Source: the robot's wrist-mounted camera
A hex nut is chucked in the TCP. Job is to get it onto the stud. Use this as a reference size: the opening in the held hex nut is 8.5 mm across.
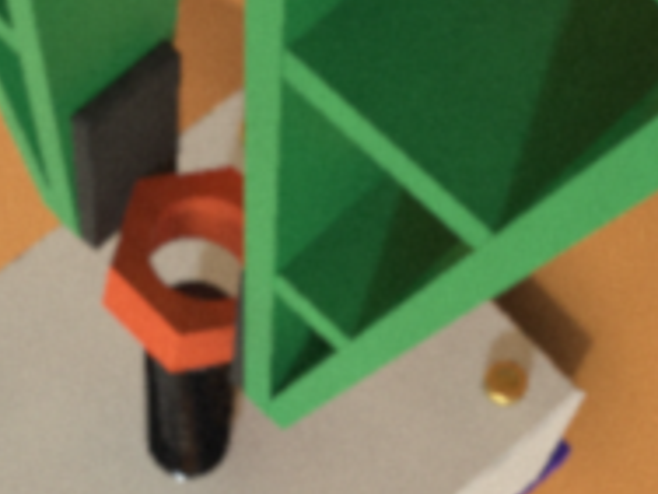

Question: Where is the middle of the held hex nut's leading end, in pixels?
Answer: [195, 288]

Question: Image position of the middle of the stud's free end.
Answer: [193, 322]

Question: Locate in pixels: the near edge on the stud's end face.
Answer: [191, 367]

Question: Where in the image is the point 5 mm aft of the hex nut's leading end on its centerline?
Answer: [203, 259]

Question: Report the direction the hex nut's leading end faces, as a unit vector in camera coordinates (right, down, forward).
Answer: [-0.18, 0.33, 0.93]

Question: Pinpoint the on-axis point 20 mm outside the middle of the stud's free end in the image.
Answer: [199, 202]

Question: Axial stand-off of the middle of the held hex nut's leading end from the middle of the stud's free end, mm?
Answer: 4 mm

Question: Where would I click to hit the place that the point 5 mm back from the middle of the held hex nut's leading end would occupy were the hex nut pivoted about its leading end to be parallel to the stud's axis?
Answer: [196, 260]

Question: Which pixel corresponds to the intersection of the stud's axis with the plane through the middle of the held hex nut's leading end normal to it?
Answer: [194, 302]

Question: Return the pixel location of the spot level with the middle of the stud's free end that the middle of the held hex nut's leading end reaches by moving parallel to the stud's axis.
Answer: [194, 308]

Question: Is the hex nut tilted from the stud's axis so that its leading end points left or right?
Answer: Left

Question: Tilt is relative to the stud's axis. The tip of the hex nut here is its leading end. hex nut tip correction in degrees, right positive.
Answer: 6

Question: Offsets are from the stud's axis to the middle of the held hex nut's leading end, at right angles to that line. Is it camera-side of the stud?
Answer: No.

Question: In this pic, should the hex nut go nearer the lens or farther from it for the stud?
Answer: Nearer
